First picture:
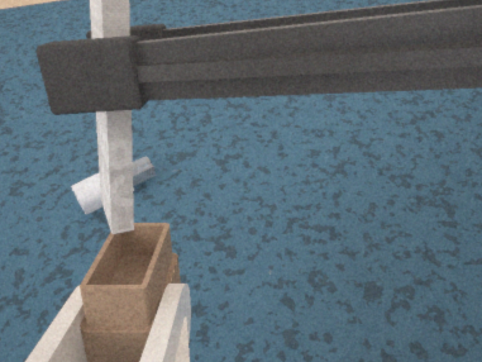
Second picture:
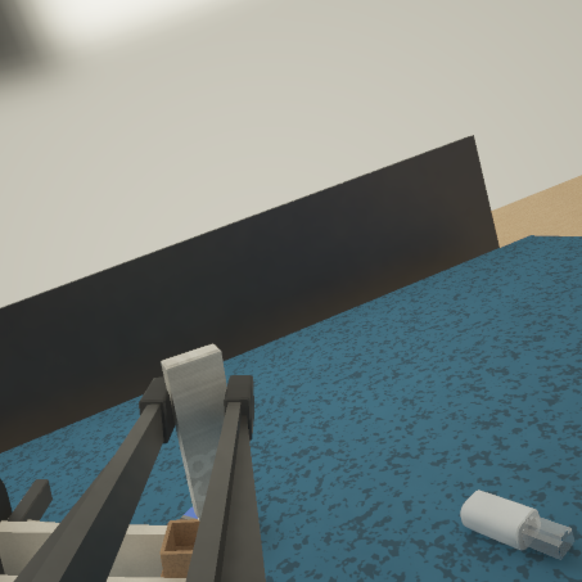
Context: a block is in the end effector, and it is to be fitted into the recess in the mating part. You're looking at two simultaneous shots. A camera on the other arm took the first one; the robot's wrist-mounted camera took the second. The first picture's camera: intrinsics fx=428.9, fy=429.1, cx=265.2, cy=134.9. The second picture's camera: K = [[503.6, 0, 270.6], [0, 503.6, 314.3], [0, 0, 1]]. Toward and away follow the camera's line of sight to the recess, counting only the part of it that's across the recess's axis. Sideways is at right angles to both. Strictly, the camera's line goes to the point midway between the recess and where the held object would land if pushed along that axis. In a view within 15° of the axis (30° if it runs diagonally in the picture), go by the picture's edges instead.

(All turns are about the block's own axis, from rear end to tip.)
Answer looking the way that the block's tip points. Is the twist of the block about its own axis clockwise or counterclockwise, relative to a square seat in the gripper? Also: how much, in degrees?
Counterclockwise, 29°
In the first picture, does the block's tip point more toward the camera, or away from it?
Away
